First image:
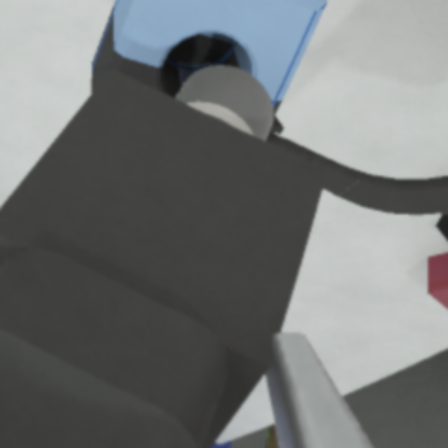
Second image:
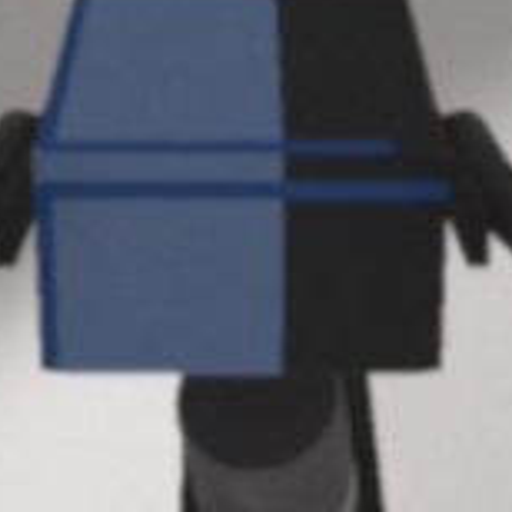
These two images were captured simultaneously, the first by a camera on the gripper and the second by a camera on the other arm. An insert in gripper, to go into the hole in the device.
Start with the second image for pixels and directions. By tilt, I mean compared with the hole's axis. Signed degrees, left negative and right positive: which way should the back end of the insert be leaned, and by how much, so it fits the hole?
-7°
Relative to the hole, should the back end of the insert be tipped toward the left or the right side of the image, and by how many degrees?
Toward the left side, 7 degrees
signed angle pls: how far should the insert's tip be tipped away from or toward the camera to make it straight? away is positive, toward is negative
+19°
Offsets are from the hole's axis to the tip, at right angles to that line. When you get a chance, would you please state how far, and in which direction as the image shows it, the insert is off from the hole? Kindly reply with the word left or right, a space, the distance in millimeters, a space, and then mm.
left 0.9 mm
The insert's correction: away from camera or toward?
Away from the camera.
